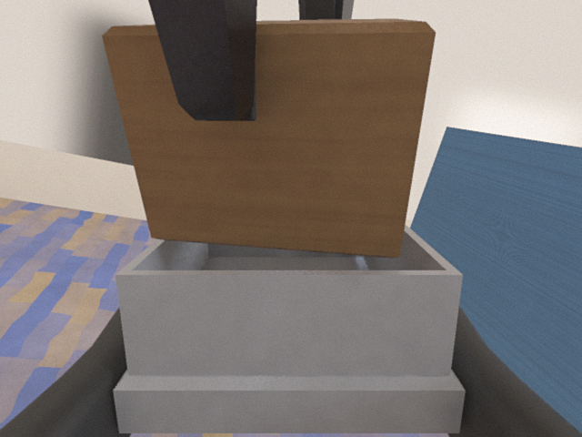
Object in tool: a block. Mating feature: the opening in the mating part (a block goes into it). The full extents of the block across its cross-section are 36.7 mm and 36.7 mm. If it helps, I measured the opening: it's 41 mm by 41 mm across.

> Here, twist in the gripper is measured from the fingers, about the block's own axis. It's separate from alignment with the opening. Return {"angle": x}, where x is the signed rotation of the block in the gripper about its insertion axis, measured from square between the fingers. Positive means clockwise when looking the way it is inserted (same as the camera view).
{"angle": -9}

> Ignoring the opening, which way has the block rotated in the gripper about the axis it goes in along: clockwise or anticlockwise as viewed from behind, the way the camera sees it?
anticlockwise

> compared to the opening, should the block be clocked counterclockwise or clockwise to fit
counterclockwise

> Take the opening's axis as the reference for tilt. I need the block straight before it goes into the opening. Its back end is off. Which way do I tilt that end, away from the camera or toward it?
Away from the camera.

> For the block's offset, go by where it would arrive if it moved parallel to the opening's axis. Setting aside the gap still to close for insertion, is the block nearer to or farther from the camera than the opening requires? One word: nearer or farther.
farther

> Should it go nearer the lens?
Yes

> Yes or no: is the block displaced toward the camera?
No
